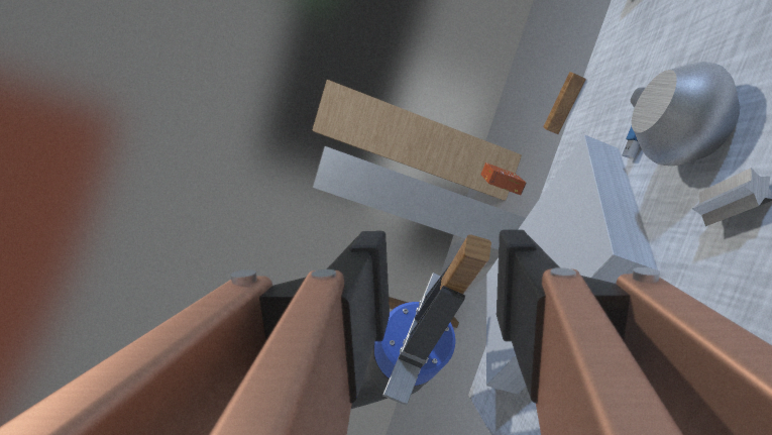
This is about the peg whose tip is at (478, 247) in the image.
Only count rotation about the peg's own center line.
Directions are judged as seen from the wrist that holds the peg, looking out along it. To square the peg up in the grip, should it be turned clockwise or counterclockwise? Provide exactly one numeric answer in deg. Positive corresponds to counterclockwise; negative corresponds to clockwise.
10
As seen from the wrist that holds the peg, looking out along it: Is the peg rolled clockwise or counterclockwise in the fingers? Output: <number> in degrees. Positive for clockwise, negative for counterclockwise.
10
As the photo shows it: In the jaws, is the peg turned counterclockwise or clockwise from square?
Counterclockwise
